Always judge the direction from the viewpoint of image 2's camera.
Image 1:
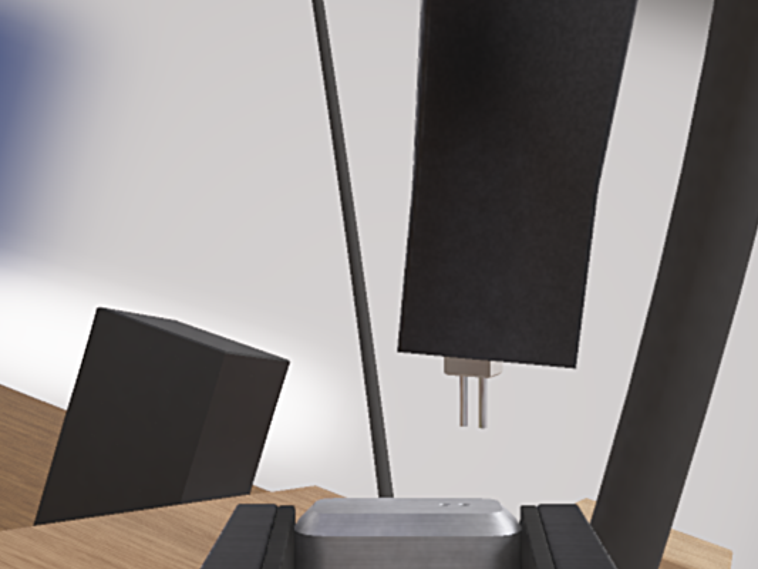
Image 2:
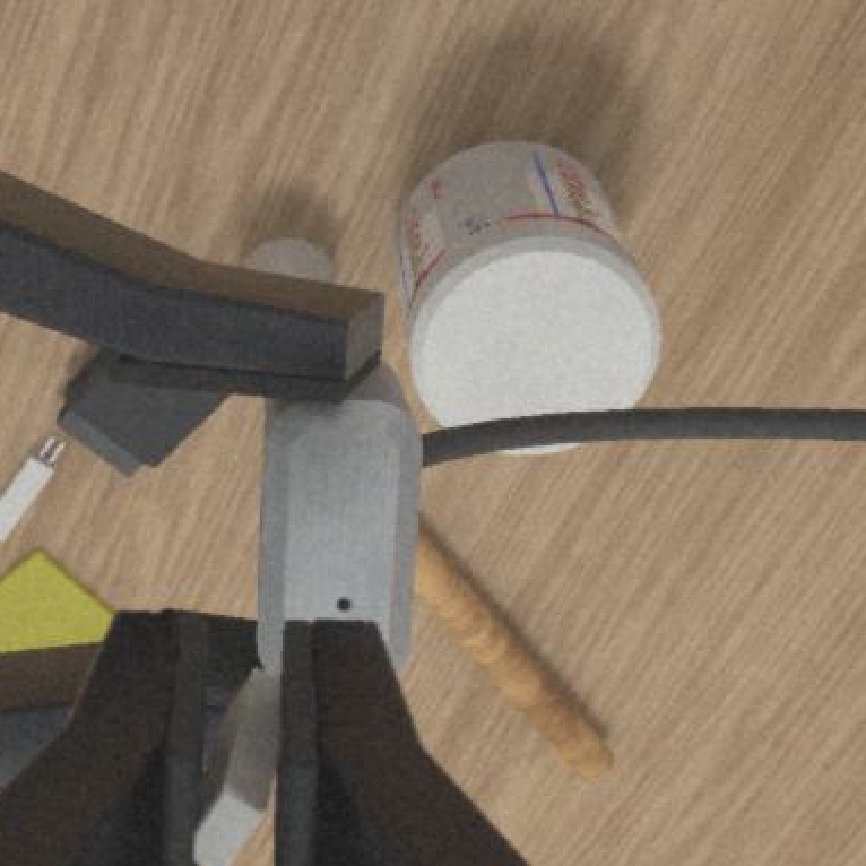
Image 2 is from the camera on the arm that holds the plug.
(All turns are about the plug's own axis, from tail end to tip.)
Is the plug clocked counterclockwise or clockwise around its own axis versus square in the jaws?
Clockwise
